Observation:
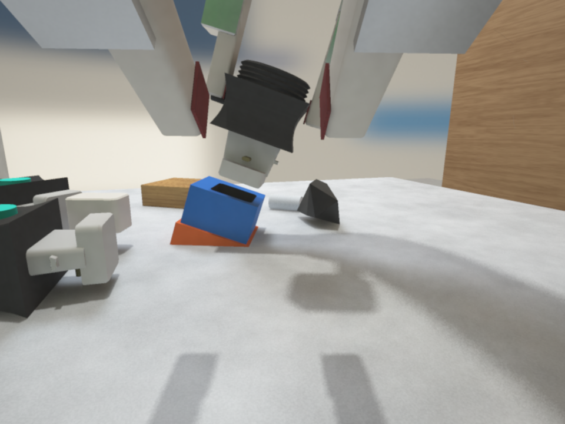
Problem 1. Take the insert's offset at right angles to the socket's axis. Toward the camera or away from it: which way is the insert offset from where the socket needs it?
Toward
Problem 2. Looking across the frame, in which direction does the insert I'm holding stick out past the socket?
To the right.
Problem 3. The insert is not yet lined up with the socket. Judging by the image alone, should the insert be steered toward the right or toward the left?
Toward the left
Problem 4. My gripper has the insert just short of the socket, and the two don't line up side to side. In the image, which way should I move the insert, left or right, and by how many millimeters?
Left, 2 mm
